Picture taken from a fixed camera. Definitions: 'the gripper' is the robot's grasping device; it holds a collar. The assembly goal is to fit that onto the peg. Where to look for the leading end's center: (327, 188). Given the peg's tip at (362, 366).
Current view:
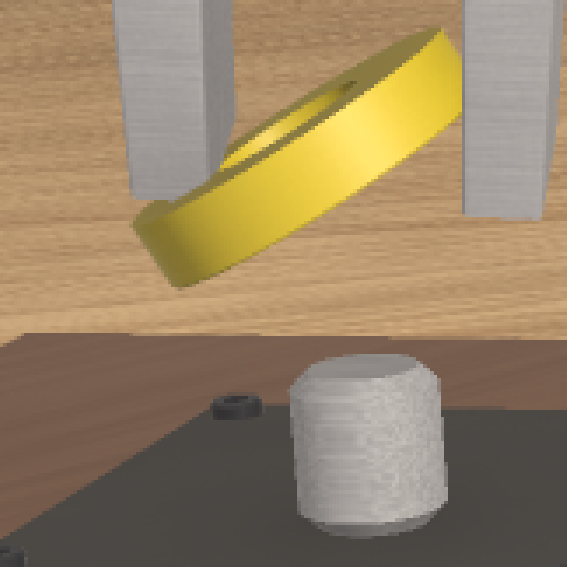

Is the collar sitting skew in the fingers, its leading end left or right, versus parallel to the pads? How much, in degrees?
34° right
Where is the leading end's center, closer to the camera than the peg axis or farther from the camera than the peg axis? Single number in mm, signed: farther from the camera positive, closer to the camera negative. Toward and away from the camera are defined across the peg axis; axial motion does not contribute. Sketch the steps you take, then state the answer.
Leading end at (327, 188), peg at (362, 366)
Gap along the axis ≈ 19.9 mm
Pushed straight on, it lands at (342, 371)
Its miss has a component of 2.8 px closer to the camera
Scale that way ≈ 2.18 px/mm
Offset = 2.8 / 2.18 = 1.3 mm
So: -1.3
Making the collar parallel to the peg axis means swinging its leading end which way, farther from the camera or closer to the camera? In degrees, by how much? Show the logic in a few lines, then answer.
If it were straight, the collar would be seen about 79° from end-on
It's seen about 84° from end-on
Its top leans 84 - 79 = 5° farther from the camera, so its leading end points closer to the camera
So: 5° farther
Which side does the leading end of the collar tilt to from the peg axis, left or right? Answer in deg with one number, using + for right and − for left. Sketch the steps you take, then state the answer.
Leading end at (327, 188)
10 mm back along its center line: (275, 108)
If it were straight, that would be at (320, 94)
The difference has a component of 45.4 px left
At about 9.58 px/mm, that's 45.4 / 9.58 = 4.7 mm
Its top leans asin(4.7 / 10) = 28° that way, so its leading end points right
So: 28
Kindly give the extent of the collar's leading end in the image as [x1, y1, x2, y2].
[173, 89, 481, 289]
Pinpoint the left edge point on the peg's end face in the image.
(306, 371)
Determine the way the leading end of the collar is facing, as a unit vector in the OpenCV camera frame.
[0.53, 0.83, 0.19]
